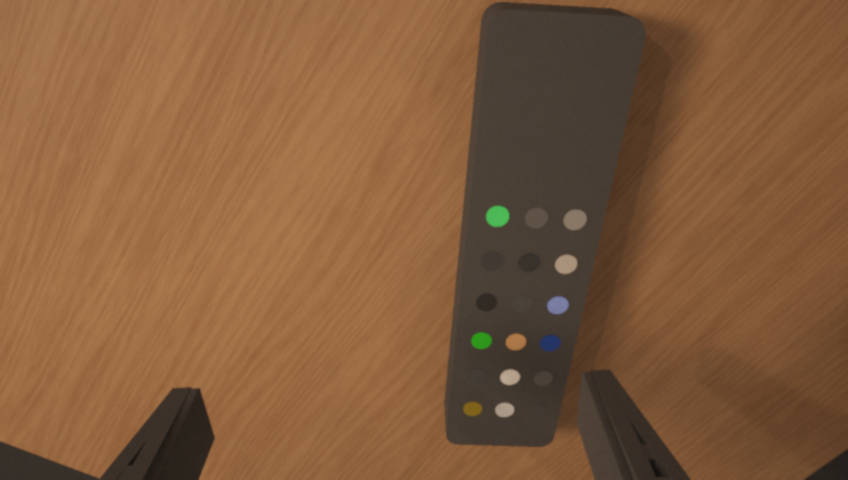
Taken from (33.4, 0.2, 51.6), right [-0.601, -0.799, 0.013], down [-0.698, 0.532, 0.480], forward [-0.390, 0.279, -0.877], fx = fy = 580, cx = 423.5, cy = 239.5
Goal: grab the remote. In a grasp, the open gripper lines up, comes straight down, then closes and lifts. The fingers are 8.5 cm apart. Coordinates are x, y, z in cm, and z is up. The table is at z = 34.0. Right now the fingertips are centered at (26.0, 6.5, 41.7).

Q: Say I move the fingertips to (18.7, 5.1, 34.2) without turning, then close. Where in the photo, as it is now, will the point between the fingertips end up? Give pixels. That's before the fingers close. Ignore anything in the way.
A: (546, 357)

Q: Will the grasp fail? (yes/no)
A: no

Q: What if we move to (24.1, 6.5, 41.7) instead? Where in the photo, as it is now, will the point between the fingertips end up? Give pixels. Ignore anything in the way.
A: (441, 450)

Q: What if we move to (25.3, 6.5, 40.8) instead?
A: (411, 393)
